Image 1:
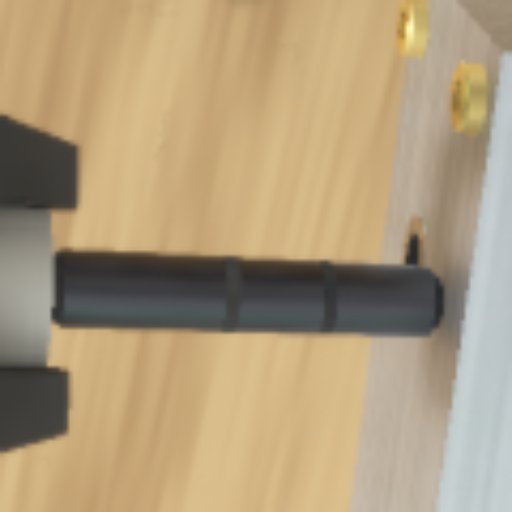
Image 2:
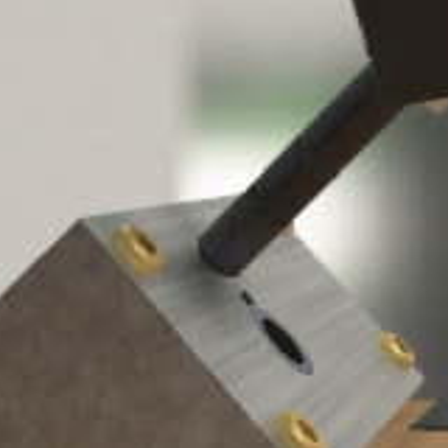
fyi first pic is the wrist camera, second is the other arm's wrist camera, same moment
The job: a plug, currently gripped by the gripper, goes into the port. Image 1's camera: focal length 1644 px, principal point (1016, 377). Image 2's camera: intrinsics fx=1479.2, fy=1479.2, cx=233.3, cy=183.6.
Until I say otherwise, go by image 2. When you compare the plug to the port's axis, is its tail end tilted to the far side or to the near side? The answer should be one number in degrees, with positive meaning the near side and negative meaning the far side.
-1
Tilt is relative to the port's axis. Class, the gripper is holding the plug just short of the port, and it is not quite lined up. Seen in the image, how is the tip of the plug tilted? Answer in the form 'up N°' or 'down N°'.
down 2°
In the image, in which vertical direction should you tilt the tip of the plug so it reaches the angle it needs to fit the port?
Up
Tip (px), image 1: (437, 302)
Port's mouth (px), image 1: (413, 268)
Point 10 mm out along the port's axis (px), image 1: (299, 260)
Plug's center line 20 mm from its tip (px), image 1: (187, 292)
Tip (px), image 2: (212, 262)
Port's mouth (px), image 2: (282, 341)
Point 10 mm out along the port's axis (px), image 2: (346, 283)
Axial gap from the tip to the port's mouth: 0.0002 m
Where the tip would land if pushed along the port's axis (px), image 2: (211, 263)
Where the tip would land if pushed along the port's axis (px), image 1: (439, 302)
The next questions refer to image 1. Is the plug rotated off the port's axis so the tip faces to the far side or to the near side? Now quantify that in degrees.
2 degrees to the far side
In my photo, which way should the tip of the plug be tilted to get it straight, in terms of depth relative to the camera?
Toward the camera
